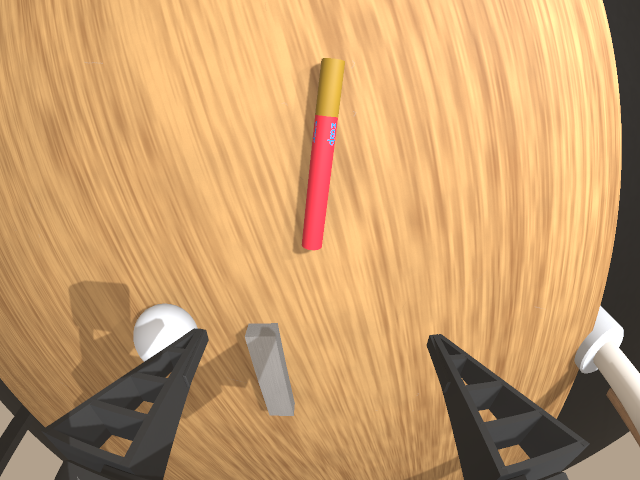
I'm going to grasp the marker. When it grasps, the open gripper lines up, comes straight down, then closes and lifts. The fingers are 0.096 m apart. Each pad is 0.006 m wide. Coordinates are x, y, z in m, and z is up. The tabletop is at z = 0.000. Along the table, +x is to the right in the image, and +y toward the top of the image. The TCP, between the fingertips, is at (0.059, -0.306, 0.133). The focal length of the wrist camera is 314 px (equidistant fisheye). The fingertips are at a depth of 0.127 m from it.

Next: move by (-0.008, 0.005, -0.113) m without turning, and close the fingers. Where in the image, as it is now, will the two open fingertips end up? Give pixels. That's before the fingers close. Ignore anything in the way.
(244, 225) and (374, 228)

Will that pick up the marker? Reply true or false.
false

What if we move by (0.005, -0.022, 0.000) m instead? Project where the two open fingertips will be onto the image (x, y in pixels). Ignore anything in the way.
(228, 368) and (429, 371)

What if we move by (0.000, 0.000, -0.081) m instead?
(245, 251) and (393, 255)

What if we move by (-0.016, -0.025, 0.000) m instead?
(188, 368) and (385, 378)
